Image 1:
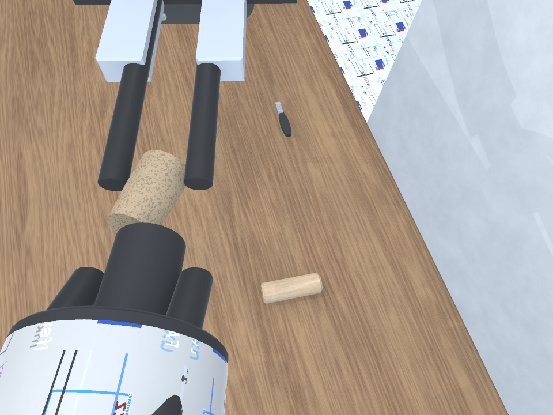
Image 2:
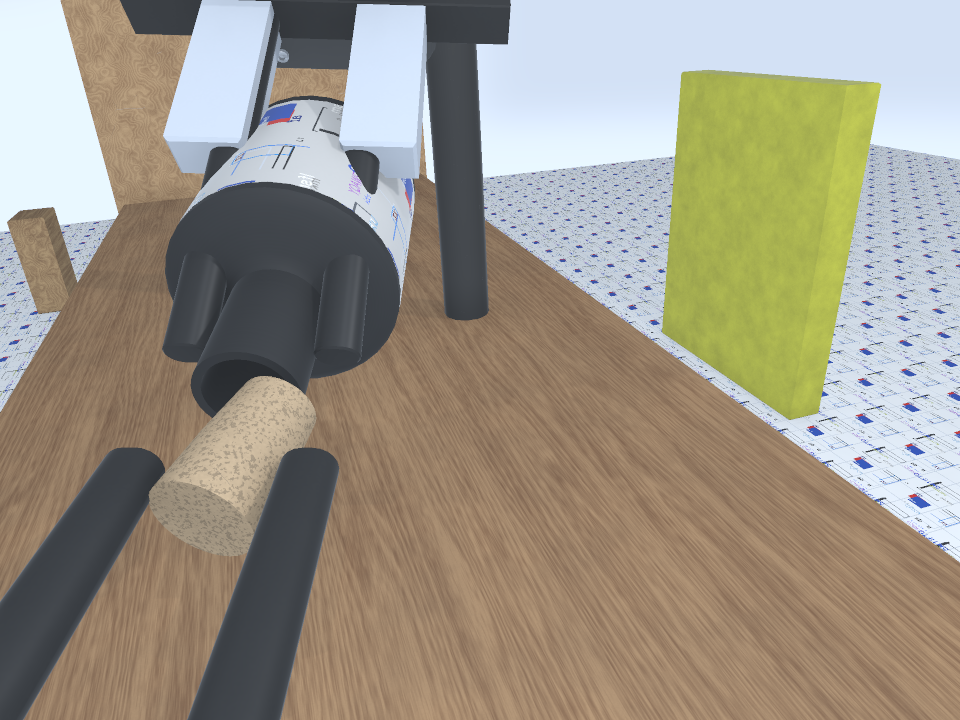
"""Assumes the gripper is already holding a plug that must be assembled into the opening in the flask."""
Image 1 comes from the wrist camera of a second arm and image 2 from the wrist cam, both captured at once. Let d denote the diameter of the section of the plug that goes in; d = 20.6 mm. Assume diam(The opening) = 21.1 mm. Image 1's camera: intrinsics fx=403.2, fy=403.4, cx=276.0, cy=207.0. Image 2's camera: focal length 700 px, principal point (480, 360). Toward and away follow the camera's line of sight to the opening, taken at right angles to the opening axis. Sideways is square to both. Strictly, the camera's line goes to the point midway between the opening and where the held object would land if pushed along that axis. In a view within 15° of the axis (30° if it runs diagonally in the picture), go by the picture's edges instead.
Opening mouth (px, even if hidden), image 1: (151, 243)
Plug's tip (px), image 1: (130, 228)
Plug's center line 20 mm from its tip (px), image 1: (152, 190)
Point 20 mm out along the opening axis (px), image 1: (161, 202)
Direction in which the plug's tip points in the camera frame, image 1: [-0.25, 0.75, -0.61]
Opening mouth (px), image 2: (247, 394)
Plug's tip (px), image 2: (279, 406)
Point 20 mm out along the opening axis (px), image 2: (223, 458)
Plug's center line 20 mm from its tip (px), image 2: (234, 471)
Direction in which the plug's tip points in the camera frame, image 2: [0.24, -0.62, 0.75]
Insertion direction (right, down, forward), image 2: [0.00, -0.64, 0.76]
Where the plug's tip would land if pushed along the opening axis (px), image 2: (284, 389)
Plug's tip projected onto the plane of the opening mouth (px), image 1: (126, 240)
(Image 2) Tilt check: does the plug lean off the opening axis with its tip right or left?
Right
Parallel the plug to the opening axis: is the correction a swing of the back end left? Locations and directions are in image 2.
No
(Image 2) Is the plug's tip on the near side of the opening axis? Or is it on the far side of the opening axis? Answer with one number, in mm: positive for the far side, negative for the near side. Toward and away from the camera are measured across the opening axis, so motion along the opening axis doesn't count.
-5
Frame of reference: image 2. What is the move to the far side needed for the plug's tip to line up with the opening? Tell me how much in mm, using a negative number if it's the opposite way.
5
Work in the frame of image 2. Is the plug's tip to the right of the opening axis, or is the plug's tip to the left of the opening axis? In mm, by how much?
8 mm right
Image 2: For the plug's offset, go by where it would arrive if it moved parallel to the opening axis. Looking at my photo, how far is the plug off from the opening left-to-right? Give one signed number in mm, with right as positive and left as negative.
+8 mm
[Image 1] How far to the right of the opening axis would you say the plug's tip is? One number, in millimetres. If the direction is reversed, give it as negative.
-9
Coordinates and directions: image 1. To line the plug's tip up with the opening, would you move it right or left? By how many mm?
9 mm right
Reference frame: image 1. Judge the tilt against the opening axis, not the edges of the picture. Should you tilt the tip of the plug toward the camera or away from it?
toward
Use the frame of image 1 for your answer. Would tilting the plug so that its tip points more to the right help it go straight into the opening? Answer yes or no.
yes
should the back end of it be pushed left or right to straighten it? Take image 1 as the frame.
left
